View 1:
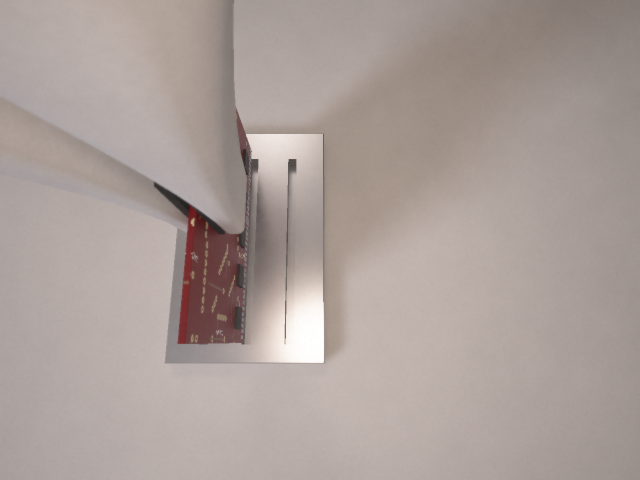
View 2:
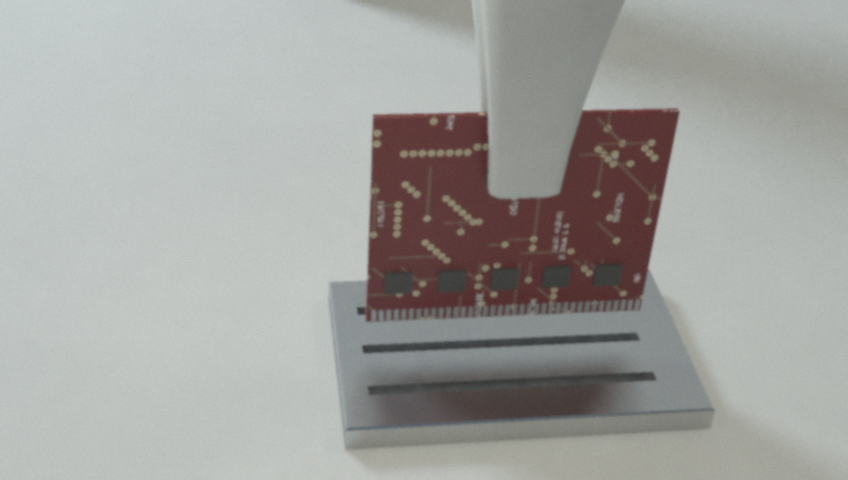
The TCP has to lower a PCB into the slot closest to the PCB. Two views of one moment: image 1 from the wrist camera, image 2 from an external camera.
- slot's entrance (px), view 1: [250, 246]
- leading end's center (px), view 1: [245, 241]
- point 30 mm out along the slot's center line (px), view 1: [235, 225]
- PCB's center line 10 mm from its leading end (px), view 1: [240, 234]
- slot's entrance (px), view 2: [502, 342]
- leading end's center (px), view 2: [504, 314]
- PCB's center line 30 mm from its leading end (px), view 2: [515, 223]
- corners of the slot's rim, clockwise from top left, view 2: [361, 345], [636, 332], [640, 340], [363, 353]
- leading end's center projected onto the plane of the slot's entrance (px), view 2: [501, 342]
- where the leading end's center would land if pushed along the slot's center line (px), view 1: [249, 247]
